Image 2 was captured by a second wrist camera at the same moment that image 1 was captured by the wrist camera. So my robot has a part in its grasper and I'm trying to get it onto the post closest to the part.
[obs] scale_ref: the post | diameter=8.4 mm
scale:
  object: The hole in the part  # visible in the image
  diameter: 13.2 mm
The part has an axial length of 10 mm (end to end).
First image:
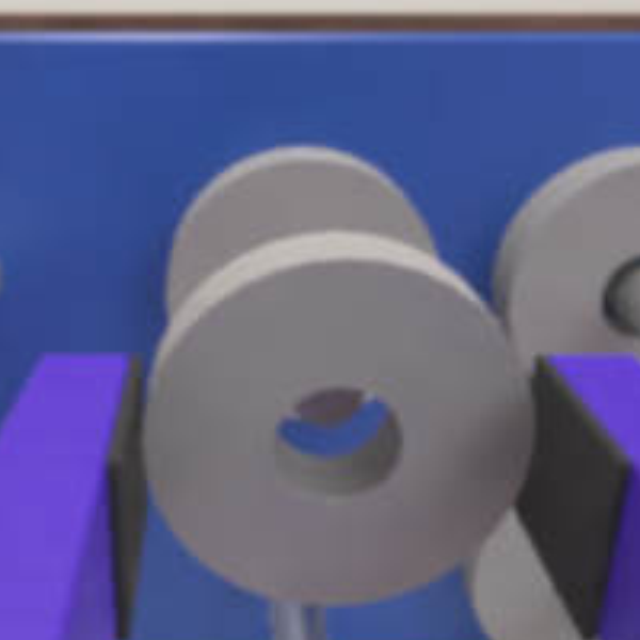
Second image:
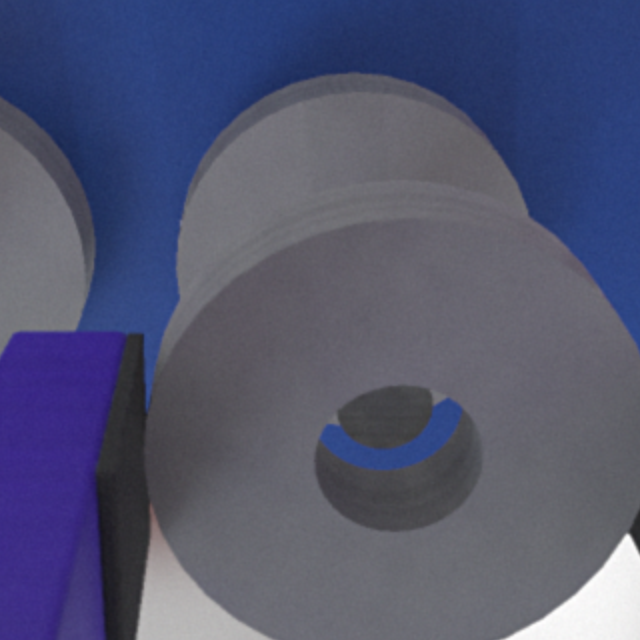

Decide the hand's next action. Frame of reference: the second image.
It's lined up and straight, so slide it straight on.
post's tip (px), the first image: (327, 393)
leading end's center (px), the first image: (328, 405)
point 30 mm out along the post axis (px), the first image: (365, 549)
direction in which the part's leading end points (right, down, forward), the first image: [0.00, -0.38, 0.92]
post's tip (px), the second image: (384, 407)
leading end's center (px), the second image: (386, 403)
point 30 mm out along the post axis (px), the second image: (432, 626)
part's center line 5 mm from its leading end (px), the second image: (392, 431)
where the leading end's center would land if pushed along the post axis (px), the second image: (384, 397)
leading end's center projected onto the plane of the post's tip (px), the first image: (326, 400)
